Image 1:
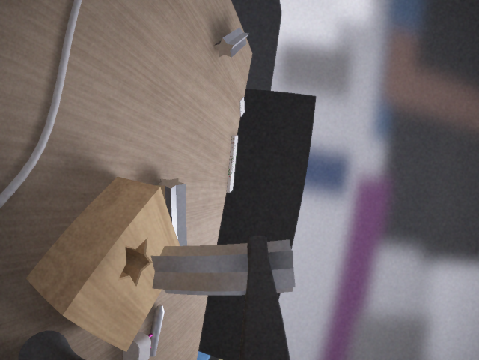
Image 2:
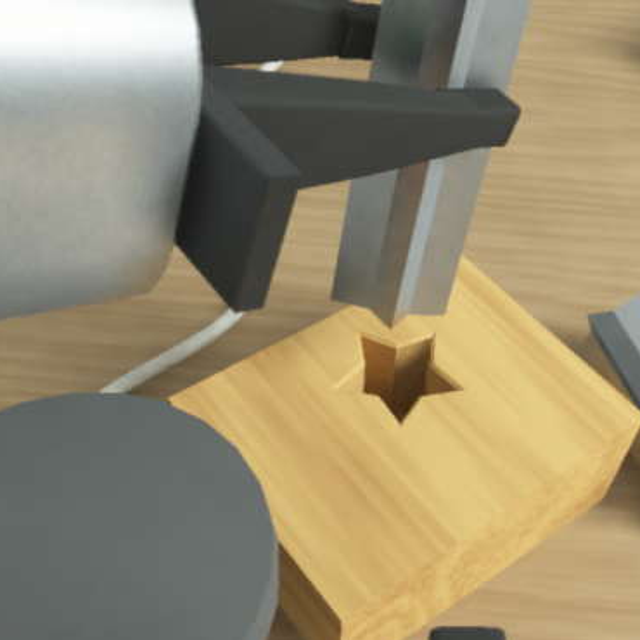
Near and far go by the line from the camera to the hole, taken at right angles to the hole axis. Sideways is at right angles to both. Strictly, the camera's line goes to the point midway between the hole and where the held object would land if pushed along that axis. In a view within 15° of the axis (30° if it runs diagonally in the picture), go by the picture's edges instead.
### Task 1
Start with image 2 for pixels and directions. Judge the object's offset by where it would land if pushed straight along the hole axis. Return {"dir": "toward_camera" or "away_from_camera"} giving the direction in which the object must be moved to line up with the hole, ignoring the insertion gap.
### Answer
{"dir": "toward_camera"}
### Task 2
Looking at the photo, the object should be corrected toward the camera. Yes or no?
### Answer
Yes
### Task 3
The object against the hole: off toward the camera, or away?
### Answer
away
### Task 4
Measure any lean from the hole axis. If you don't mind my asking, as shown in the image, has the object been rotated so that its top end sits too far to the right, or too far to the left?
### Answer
Its top end sits 7° too far to the right.
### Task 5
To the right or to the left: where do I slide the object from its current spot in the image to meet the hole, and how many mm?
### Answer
To the right, 4.7 mm
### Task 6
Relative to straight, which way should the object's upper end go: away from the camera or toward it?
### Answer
Its upper end should go toward the camera.
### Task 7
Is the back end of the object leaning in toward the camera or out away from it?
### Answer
away
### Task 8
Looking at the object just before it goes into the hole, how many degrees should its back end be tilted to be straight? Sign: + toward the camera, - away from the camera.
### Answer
+16°
